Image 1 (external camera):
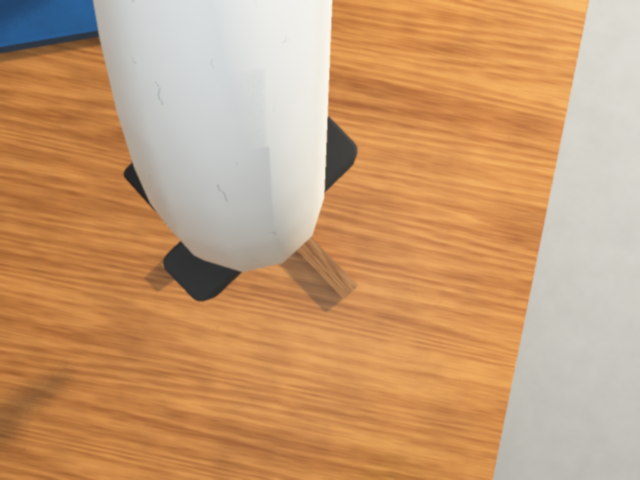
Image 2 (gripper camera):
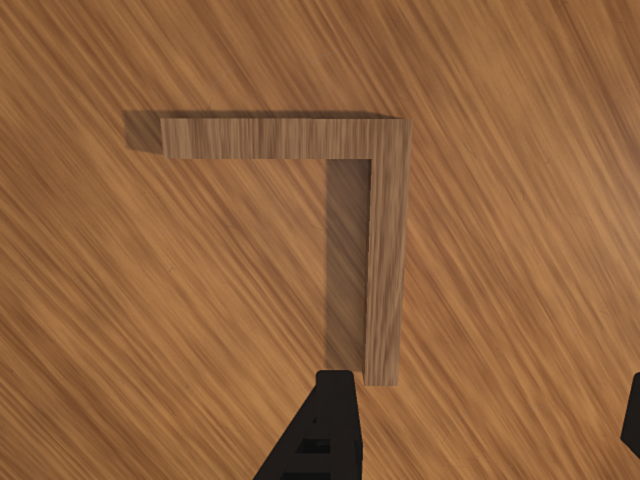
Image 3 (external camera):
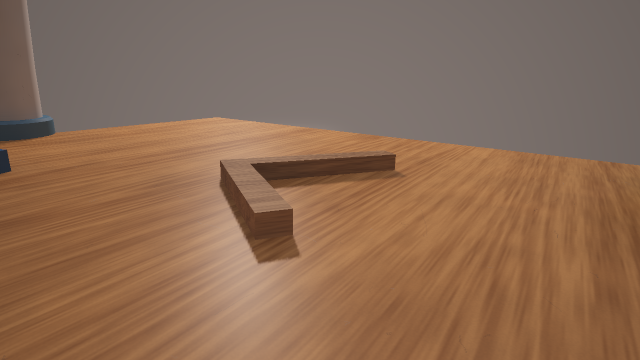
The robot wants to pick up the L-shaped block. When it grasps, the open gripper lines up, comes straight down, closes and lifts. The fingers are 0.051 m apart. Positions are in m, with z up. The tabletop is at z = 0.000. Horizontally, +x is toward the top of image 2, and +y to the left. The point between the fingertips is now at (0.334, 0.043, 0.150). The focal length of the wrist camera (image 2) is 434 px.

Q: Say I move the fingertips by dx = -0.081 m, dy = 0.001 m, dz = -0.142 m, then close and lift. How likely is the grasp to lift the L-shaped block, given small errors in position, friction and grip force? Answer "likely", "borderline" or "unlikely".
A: likely
